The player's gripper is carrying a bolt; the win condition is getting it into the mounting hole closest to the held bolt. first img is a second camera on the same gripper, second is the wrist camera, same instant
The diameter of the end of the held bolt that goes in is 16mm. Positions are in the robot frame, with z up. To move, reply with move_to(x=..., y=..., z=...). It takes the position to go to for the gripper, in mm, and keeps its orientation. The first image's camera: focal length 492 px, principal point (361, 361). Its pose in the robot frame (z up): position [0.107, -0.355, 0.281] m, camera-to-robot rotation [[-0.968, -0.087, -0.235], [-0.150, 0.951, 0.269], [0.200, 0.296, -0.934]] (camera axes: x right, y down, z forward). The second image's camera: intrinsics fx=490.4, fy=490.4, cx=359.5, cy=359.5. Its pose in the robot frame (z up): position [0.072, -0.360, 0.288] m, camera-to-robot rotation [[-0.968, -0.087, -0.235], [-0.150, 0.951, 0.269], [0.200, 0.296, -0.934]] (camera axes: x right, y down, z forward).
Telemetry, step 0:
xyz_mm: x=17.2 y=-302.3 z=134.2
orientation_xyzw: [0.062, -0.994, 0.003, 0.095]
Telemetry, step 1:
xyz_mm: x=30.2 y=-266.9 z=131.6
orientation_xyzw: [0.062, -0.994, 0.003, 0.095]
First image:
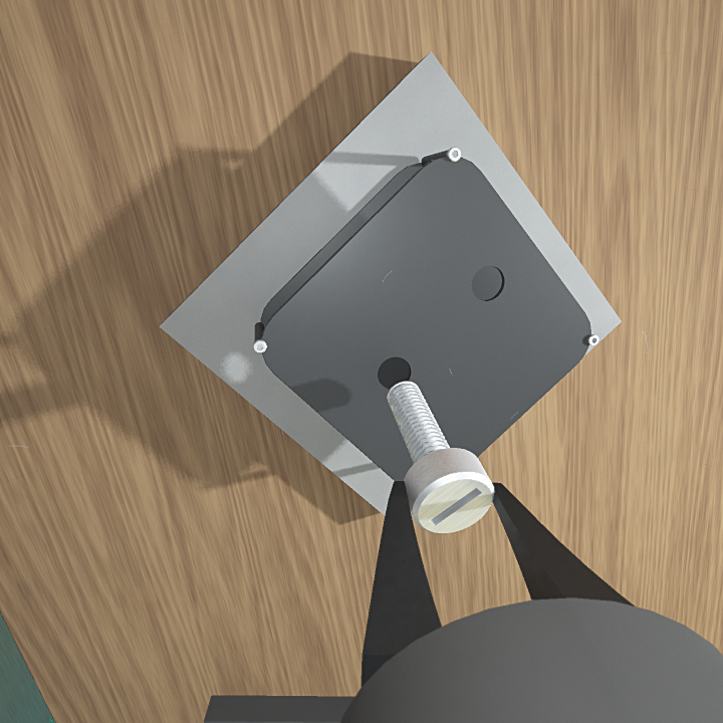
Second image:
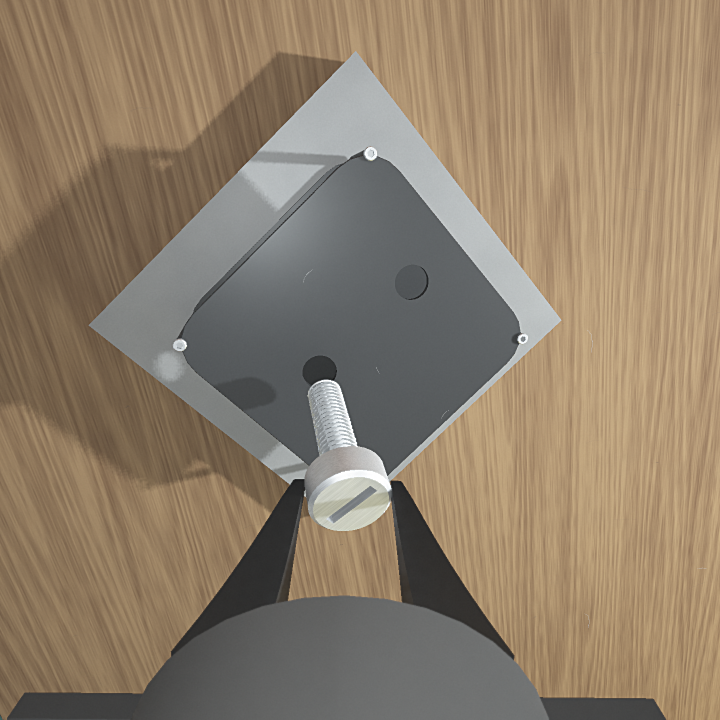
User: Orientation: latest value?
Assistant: [0.062, -0.994, 0.003, 0.095]
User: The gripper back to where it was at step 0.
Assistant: move_to(x=17.2, y=-302.3, z=134.2)
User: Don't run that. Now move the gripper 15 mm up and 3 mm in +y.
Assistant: move_to(x=30.2, y=-263.9, z=146.6)
